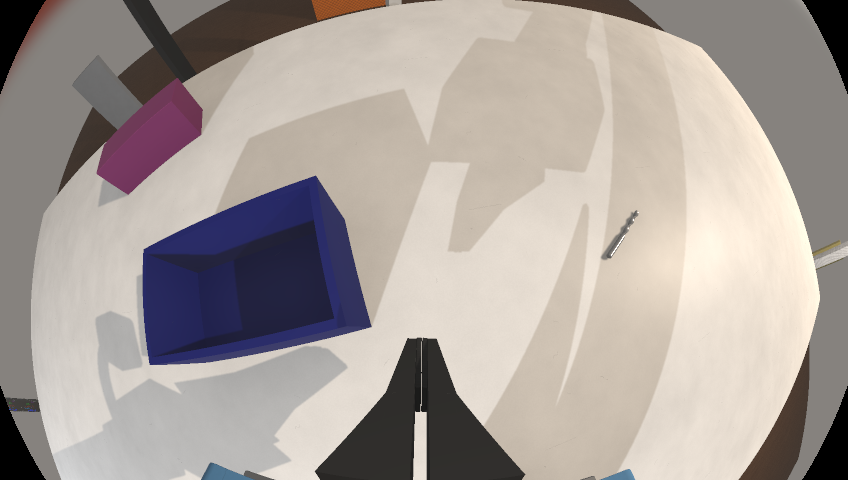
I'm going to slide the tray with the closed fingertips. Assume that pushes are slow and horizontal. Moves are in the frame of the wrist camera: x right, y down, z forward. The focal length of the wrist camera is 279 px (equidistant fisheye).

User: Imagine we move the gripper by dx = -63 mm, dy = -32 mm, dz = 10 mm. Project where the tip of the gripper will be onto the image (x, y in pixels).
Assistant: (290, 272)

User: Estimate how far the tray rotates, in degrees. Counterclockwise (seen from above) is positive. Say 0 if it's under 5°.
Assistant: 12

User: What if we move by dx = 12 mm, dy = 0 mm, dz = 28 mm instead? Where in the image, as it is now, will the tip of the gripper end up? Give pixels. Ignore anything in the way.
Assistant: (444, 330)

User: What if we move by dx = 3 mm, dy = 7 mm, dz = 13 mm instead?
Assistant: (427, 352)

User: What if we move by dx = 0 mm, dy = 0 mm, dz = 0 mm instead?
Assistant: (421, 351)

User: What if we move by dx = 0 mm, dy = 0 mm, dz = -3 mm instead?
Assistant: (421, 353)

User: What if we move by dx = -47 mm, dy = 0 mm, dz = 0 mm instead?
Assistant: (317, 345)

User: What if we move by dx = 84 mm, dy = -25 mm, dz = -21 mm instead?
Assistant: (626, 295)

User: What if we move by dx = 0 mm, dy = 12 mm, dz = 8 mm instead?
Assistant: (422, 367)

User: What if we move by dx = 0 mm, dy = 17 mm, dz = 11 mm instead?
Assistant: (421, 374)
